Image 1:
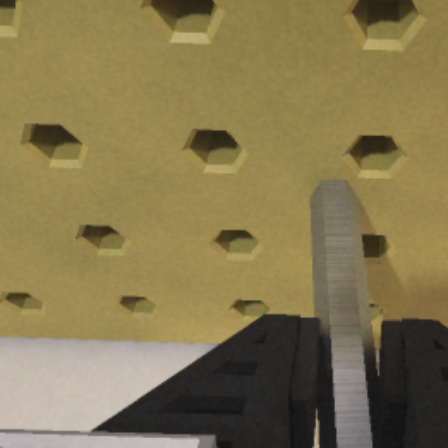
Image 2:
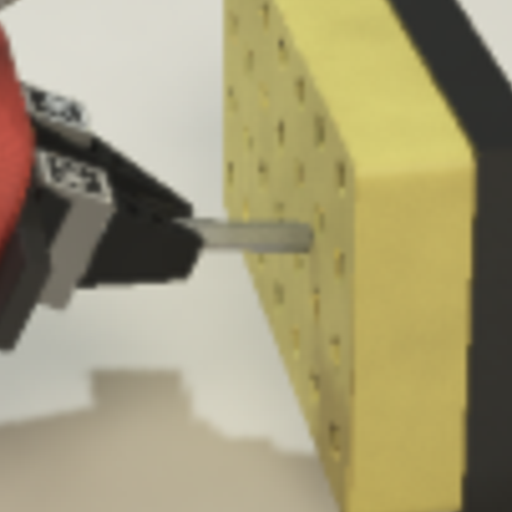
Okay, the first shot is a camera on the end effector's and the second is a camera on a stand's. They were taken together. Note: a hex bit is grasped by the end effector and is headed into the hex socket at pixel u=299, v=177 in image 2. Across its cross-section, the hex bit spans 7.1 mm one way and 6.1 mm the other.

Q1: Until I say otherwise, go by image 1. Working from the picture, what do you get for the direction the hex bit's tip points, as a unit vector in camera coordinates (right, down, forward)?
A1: [-0.07, -0.75, 0.66]

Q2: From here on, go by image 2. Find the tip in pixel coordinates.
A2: [309, 237]

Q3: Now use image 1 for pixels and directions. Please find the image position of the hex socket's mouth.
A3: [215, 152]

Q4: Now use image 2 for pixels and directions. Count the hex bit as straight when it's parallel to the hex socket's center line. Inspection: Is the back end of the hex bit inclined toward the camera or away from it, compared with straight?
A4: The back end is inclined 9° toward the camera.

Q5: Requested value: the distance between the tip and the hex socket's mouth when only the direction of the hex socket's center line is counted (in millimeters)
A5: 0.7 mm

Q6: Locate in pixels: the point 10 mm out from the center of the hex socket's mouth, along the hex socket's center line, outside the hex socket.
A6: [256, 180]

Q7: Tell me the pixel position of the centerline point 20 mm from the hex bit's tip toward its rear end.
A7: [224, 235]

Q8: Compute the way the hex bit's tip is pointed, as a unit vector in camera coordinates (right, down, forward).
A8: [0.91, 0.10, 0.41]

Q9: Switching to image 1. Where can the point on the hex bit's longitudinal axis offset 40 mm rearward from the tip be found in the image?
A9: [351, 428]

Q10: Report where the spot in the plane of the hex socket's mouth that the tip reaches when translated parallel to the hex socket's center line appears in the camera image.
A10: [333, 191]

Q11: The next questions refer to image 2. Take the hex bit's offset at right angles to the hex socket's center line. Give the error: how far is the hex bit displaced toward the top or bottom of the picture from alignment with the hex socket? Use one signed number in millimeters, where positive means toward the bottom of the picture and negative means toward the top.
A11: +13.8 mm

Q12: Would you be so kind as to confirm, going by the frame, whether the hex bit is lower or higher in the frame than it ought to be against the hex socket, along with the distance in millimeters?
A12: Lower, 13.8 mm

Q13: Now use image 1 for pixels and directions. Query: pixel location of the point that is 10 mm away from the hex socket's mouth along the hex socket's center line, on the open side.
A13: [204, 206]

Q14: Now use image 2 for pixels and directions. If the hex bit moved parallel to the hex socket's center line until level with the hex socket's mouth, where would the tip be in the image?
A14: [312, 237]

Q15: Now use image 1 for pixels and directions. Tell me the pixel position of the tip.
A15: [333, 195]

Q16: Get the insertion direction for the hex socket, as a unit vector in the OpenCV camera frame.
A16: [0.02, -0.85, 0.52]

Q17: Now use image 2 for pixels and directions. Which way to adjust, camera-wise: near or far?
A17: Far.

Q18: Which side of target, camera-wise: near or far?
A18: Near.

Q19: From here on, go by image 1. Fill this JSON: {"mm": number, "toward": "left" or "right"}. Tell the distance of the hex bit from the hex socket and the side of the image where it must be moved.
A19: {"mm": 17.5, "toward": "left"}

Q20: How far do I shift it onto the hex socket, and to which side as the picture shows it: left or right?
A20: 17.5 mm to the left
